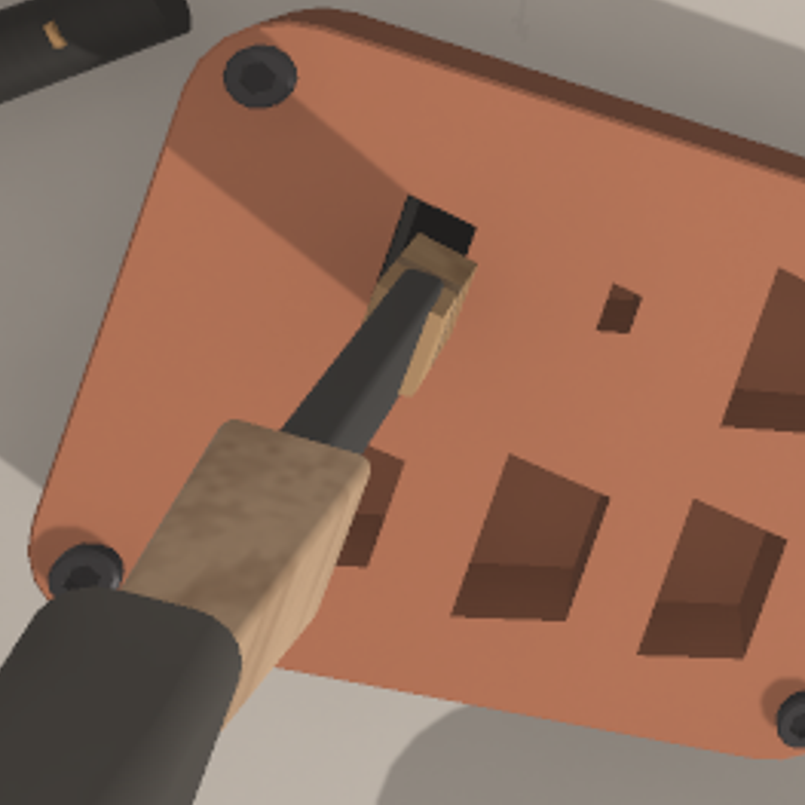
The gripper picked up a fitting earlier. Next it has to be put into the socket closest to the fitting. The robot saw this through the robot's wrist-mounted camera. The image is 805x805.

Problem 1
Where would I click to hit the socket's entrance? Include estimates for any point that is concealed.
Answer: (426, 257)

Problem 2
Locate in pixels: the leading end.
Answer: (435, 285)

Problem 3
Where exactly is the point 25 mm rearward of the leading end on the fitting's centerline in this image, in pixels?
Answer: (345, 413)

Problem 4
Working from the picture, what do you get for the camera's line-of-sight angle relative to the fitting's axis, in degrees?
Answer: 24

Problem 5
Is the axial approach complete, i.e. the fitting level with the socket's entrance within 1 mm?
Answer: yes

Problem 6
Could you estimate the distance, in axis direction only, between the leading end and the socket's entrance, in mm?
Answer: 0.6

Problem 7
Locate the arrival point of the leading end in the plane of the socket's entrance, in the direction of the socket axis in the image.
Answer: (437, 283)

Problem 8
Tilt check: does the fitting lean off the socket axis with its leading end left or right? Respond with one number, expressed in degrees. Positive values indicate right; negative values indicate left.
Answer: 5

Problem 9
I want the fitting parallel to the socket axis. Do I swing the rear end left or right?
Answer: right

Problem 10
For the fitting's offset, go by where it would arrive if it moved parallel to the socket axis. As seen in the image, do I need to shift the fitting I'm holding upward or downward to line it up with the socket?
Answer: upward

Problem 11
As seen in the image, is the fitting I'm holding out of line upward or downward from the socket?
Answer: downward

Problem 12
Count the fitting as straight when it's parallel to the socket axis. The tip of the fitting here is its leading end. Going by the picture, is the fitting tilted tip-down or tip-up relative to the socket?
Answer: tip-up

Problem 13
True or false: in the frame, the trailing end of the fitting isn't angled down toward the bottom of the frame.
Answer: False

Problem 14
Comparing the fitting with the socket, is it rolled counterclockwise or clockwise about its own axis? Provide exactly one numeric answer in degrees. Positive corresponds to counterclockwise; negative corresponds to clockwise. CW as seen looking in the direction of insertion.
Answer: -2
